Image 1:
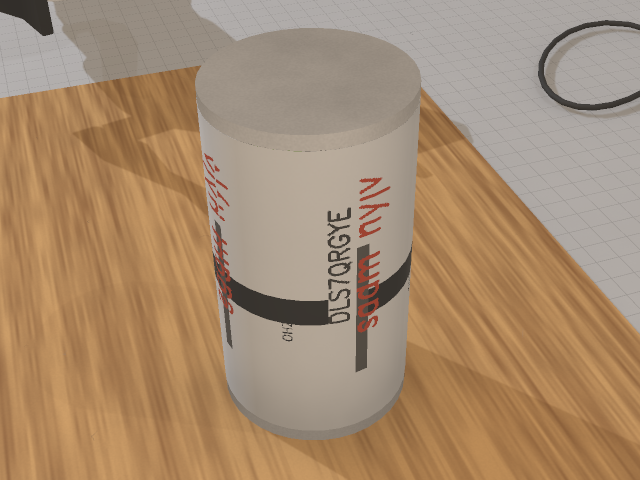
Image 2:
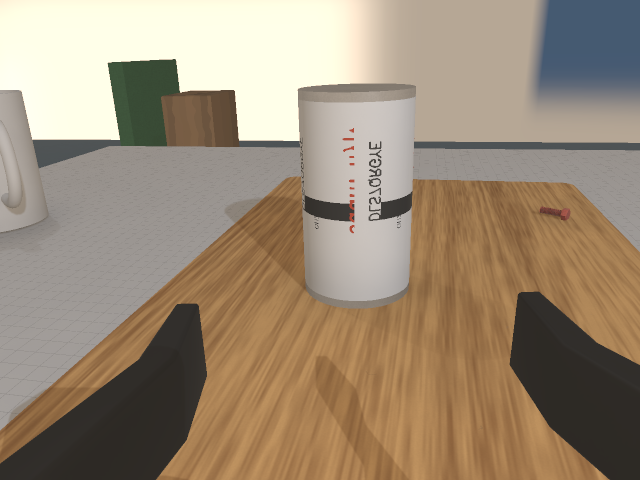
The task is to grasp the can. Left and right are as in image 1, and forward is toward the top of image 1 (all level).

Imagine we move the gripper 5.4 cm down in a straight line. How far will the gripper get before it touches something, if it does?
About 3.7 cm
